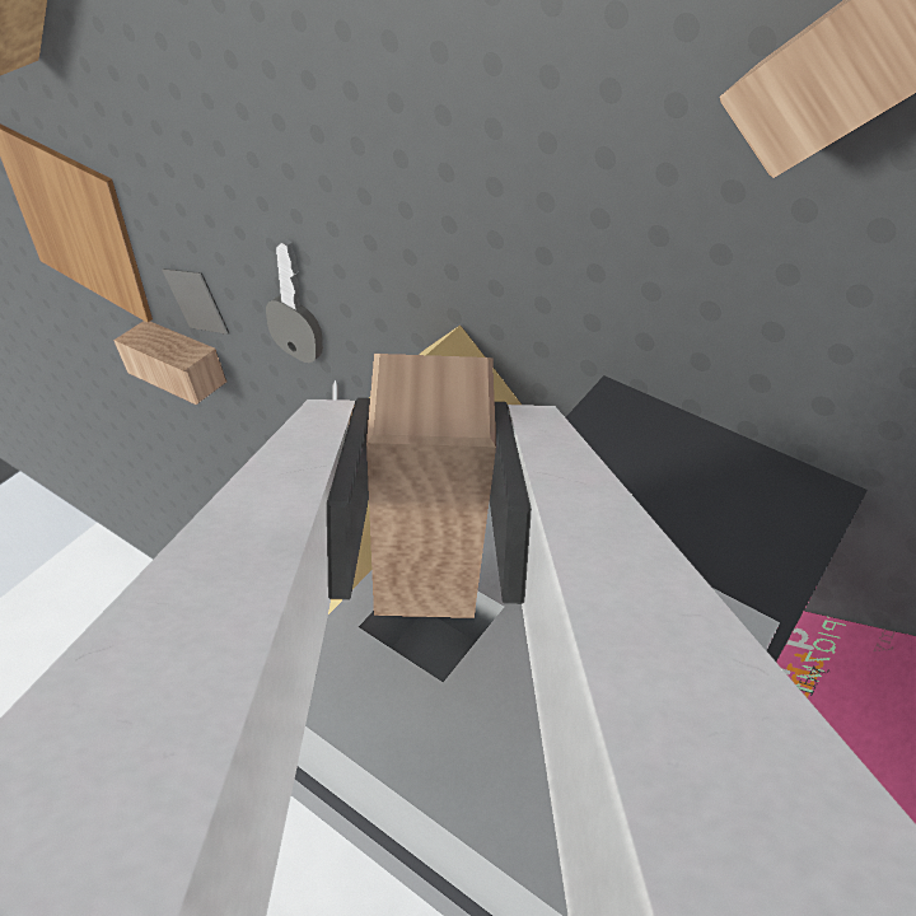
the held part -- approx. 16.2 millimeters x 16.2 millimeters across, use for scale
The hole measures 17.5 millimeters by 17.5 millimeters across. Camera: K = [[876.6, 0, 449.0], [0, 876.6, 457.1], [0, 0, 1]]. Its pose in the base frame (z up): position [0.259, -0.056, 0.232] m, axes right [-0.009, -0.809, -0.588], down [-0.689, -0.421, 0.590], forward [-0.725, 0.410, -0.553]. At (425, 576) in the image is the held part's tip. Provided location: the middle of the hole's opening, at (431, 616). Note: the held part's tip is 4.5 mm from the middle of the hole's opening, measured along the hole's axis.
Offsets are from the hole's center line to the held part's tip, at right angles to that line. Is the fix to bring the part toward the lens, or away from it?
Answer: Toward the lens, 5.1 mm.

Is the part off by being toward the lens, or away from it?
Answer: Away from the lens, 5.1 mm.

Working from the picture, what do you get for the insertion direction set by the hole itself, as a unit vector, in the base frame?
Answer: [-1.00, 0.00, 0.00]

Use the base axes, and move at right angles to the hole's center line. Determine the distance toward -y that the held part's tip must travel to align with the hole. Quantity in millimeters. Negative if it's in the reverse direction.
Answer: 3.8

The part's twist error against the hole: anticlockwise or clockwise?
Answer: The twist error is anticlockwise.

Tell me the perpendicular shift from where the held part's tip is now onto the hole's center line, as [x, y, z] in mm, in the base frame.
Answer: [0.0, -3.8, 3.4]

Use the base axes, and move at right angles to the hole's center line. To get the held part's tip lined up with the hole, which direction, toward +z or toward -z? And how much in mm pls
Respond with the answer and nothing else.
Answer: +z, 3.4 mm

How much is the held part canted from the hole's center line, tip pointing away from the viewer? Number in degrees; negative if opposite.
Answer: 3

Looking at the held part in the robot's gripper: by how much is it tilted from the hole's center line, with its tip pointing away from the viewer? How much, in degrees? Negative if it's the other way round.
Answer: 3

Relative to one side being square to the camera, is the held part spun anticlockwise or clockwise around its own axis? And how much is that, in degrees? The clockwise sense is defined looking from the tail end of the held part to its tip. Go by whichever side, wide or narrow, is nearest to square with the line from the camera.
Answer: Anticlockwise, 1°

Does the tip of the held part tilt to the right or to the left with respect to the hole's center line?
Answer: Left

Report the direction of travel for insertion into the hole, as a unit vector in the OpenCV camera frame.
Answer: [0.01, 0.69, 0.73]

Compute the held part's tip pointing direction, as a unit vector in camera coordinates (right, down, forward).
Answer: [-0.04, 0.65, 0.76]

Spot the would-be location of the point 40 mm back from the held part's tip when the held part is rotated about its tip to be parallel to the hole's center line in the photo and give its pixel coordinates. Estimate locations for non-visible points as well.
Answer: (416, 401)

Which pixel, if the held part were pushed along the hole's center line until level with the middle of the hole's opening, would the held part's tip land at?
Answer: (425, 592)
